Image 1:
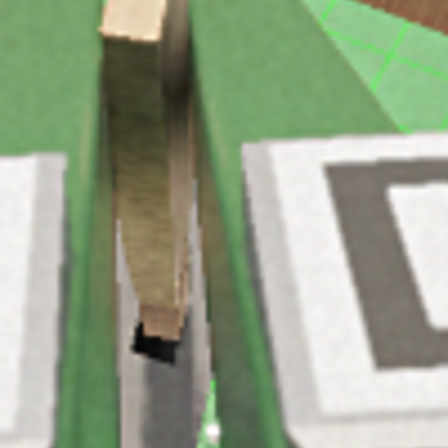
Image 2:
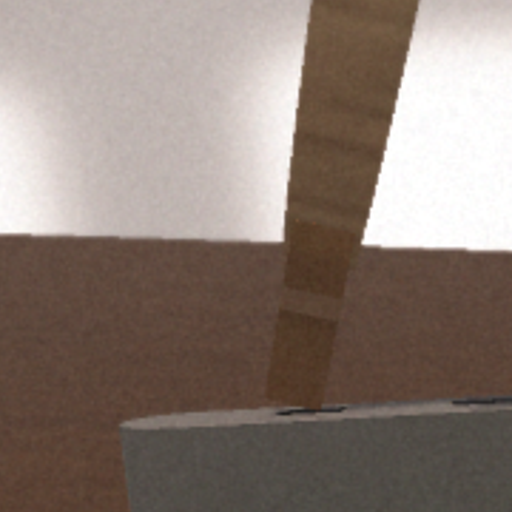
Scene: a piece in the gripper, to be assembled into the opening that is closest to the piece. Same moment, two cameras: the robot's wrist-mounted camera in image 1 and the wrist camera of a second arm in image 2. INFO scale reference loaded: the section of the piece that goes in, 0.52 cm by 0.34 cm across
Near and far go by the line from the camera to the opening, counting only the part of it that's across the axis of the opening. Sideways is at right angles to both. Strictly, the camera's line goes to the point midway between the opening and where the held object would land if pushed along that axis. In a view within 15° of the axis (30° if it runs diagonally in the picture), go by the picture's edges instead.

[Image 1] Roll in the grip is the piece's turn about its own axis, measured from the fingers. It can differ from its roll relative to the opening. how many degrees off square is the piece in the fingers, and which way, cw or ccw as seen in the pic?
14° cw

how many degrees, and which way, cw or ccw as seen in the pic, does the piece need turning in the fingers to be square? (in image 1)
14° ccw

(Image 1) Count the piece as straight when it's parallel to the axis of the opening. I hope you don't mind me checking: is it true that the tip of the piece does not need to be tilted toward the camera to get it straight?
No

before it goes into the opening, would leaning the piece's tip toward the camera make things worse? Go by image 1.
no

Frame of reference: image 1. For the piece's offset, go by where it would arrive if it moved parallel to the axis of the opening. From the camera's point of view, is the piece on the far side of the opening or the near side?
The far side

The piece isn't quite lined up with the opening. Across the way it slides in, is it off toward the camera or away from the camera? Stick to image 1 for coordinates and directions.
away

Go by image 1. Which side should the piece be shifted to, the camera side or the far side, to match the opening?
The camera side, 1.5 mm.

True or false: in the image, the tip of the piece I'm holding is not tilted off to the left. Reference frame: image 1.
True

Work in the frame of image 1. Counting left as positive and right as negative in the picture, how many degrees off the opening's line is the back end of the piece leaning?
9°
